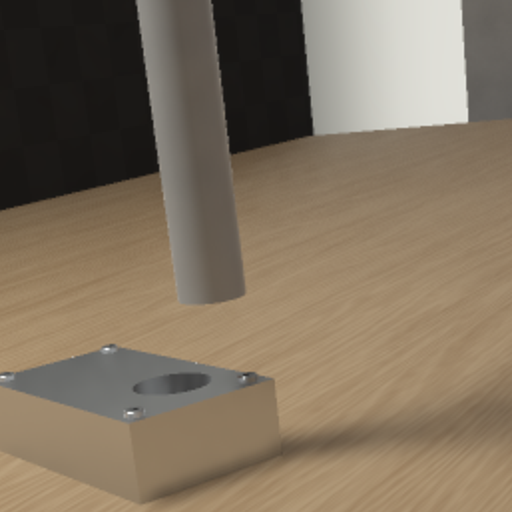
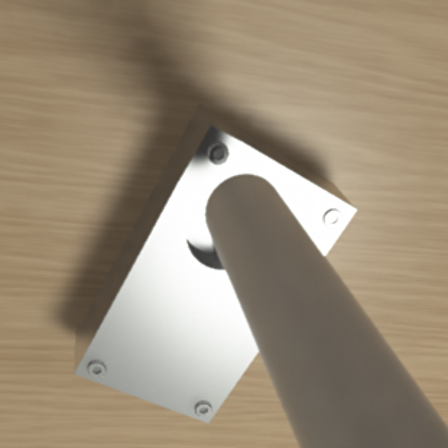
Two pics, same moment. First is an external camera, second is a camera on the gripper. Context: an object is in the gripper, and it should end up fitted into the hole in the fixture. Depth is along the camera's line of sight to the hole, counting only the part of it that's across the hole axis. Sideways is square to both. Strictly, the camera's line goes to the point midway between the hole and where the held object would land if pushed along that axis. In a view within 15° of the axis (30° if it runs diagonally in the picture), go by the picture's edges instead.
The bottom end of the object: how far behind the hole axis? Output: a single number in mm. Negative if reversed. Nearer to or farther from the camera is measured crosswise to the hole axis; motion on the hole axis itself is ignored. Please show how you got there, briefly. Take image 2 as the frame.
Image 2: tip at (243, 212), hole at (226, 233)
Image 1: tip at (212, 296), hole at (172, 383)
Let g be the gap along the axis, d the offset away from image 2's camera, and s the offset to the right in image 2
s ≈ 6.5 mm
In image 2 it looks -3.1 mm out along the axis: 0.42 g + 0.91 d - 0.03 s = -3.1
In image 1 it looks 23.5 mm out along the axis: 0.97 g + 0.01 d - 0.24 s = 23.5
Solving: g = 26.0 mm, d = -15.2 mm
=> -15.2

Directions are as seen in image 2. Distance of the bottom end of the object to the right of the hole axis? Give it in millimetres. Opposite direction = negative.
+6.5

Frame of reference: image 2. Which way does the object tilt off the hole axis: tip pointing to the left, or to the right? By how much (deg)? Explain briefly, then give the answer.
Tip at (243, 212)
50 mm back along its center line: (296, 307)
If it were straight, that would be at (290, 309)
The difference has a component of 6.2 px to the right
At about 5.21 px/mm, that's 6.2 / 5.21 = 1.2 mm
Its tail end leans asin(1.2 / 50) = 1° that way, so its tip points to the left
=> Left, 1 deg
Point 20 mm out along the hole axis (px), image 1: (163, 318)
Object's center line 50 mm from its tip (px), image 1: (189, 120)
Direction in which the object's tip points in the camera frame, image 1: [0.12, 0.95, 0.30]
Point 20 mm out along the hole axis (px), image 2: (238, 262)
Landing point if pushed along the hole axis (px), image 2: (226, 178)
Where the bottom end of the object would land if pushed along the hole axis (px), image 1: (222, 383)
